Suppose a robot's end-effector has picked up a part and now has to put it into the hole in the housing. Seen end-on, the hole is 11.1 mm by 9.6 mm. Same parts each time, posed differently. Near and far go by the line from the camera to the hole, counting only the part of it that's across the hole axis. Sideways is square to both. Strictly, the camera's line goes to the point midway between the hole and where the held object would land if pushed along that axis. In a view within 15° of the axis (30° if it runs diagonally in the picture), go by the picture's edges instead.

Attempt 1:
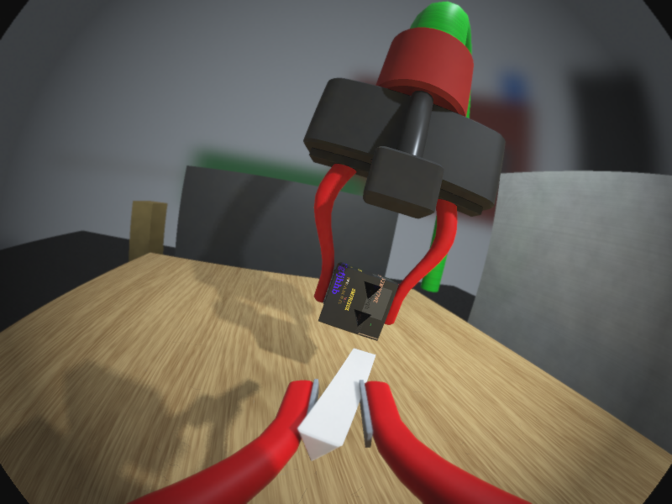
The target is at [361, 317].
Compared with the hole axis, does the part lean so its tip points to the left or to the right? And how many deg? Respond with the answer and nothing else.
right, 10.6°
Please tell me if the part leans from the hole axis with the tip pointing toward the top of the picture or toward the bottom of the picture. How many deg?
down, 3.4°
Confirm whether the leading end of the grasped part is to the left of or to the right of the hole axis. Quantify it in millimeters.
left, 0.4 mm
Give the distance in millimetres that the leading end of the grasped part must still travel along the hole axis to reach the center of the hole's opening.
Unclear from nearly end-on: roughly 44 to 59 mm. A look from the side would settle it.

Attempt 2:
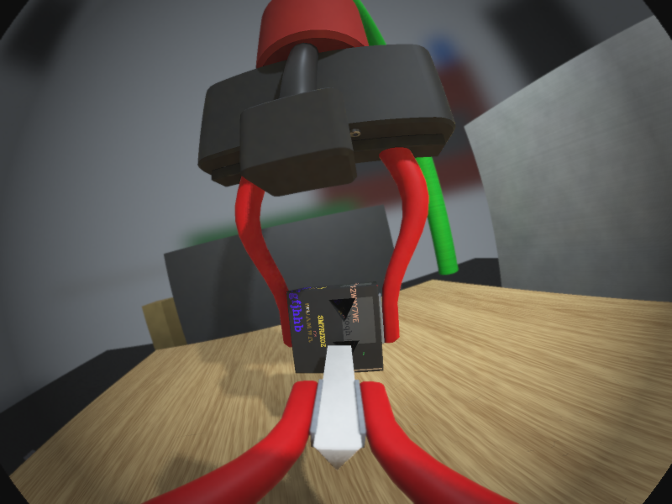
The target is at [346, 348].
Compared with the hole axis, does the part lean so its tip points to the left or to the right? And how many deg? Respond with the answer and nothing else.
left, 8.7°
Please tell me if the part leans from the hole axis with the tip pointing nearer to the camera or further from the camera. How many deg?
nearer, 2.4°
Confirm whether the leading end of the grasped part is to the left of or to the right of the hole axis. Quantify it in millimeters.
left, 2.2 mm
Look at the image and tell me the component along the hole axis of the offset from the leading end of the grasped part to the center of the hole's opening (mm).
5.4 mm

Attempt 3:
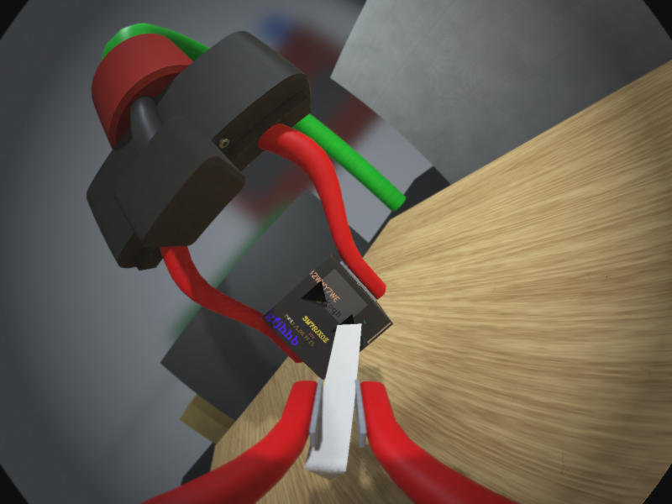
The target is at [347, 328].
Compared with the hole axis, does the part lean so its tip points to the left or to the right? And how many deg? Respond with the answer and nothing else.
right, 8.7°
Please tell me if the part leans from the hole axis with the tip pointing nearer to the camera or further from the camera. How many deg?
nearer, 19.3°
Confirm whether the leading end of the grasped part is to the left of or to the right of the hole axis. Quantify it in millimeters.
right, 1.2 mm
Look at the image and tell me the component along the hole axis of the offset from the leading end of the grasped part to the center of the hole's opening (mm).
4.1 mm

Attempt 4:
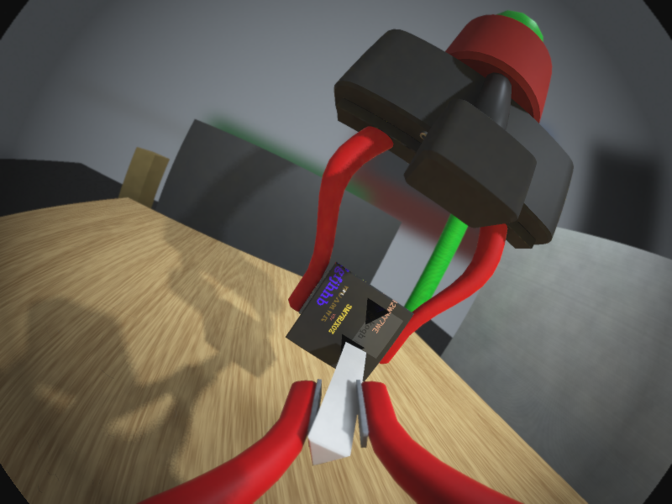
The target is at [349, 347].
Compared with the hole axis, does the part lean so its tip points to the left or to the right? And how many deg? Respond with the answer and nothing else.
right, 9.3°
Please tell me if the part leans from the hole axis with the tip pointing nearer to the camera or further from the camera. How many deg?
nearer, 0.5°
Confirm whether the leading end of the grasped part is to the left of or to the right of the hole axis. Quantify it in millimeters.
right, 1.2 mm
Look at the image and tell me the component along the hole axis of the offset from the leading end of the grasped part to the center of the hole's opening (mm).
3.0 mm

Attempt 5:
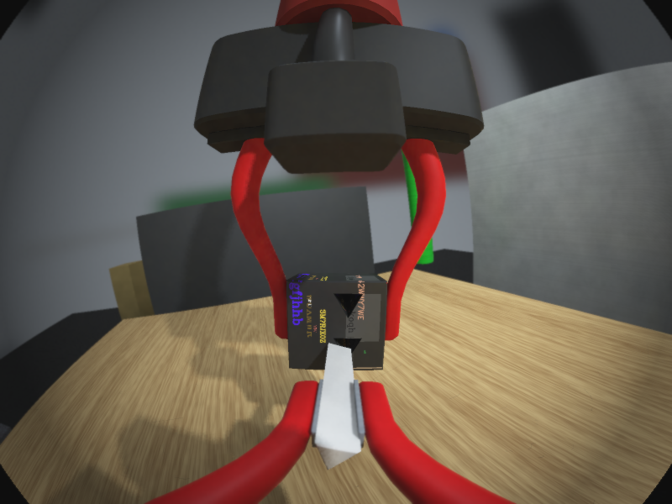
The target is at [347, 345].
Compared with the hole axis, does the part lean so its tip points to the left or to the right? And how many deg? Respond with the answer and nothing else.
0.0°
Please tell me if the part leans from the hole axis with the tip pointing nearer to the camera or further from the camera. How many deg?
0.0°
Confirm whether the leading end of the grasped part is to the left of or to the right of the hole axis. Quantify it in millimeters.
left, 3.8 mm
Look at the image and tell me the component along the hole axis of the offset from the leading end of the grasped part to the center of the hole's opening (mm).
0.2 mm

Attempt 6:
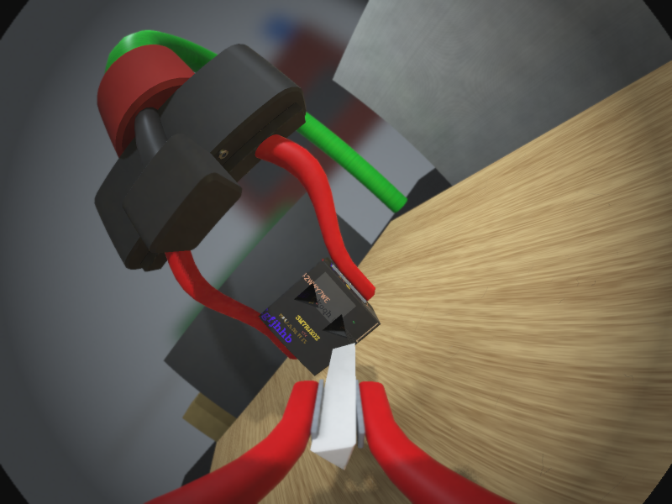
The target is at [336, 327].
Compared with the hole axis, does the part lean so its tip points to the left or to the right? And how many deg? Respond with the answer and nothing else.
right, 1.9°
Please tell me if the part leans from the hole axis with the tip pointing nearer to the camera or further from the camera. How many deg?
0.0°
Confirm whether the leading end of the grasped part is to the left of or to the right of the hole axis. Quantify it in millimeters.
right, 4.0 mm
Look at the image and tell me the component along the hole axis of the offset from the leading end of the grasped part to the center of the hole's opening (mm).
9.1 mm

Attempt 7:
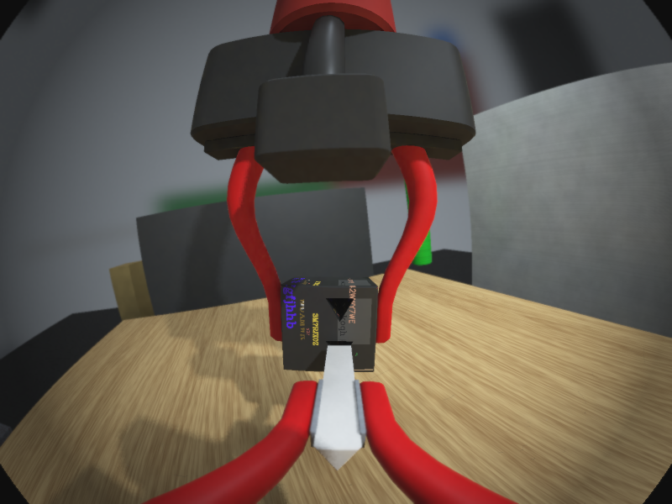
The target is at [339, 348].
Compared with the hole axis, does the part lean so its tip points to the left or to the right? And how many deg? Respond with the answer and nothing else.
0.0°
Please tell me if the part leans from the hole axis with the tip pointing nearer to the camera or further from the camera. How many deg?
0.0°
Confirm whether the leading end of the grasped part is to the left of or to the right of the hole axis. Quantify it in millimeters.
0.0 mm
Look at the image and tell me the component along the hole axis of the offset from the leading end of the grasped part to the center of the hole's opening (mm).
3.0 mm

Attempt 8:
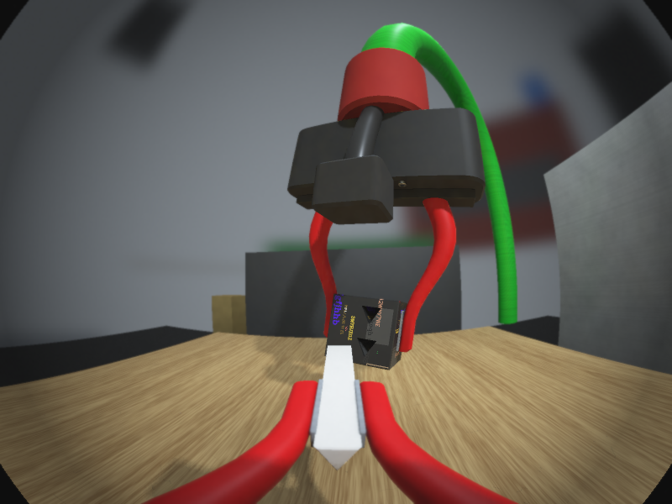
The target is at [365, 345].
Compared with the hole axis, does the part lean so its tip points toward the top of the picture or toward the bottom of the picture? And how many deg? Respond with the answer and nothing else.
up, 22.4°
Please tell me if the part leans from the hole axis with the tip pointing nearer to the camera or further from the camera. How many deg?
further, 17.8°
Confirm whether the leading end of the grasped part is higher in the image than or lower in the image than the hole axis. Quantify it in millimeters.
higher, 0.9 mm
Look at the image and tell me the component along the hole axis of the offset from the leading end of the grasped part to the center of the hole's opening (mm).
37.5 mm
